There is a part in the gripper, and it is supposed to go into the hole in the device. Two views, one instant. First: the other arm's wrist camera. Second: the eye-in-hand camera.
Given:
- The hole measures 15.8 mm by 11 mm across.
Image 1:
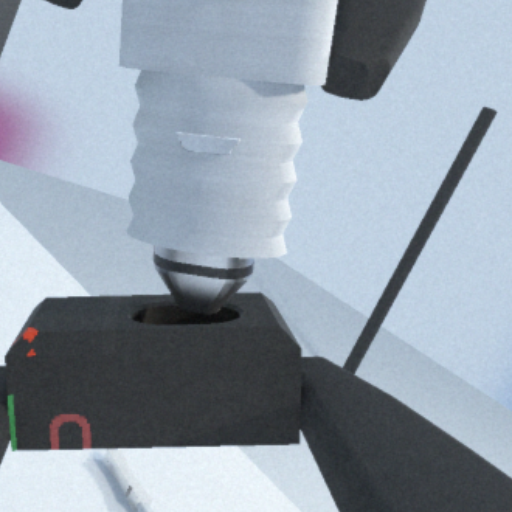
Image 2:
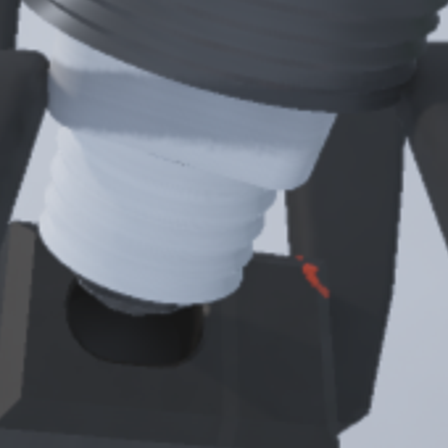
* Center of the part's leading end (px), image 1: [198, 307]
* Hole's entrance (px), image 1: [185, 312]
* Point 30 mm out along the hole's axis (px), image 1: [181, 98]
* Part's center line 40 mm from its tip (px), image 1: [227, 9]
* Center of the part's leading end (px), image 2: [125, 296]
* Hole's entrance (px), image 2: [138, 311]
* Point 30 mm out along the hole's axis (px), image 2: [222, 190]
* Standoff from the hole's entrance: 1 mm
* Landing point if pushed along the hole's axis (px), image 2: [123, 299]
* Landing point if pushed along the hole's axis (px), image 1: [198, 314]
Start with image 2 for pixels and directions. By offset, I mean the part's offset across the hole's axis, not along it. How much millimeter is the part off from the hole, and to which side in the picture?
2 mm to the left
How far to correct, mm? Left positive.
-2 mm
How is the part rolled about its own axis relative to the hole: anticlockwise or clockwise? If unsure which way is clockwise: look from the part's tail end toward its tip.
Clockwise
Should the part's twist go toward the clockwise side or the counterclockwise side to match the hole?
counterclockwise
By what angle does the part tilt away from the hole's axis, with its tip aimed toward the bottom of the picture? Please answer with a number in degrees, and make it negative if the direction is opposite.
8
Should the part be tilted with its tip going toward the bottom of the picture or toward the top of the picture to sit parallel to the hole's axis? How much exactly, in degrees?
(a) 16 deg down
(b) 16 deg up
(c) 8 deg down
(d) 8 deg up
d
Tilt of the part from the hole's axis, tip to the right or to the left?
Right
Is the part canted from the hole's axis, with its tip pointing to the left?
No
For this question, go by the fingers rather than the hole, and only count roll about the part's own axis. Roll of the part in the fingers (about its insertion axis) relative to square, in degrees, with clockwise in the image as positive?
12°
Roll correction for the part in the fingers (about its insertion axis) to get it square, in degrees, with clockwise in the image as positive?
-12°
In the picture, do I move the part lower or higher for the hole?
Move it lower in the picture.
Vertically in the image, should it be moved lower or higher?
Lower
